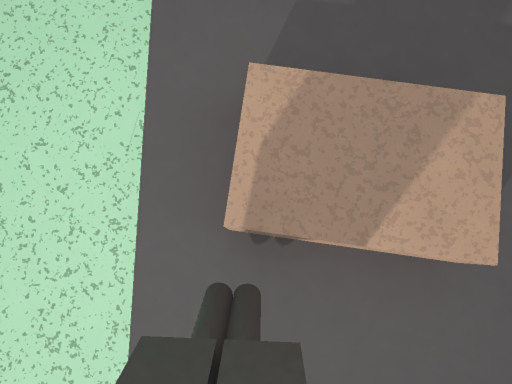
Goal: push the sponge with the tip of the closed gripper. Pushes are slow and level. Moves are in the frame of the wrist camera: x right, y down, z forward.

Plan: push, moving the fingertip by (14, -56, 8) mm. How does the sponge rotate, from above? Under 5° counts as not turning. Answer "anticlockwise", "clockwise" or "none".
clockwise
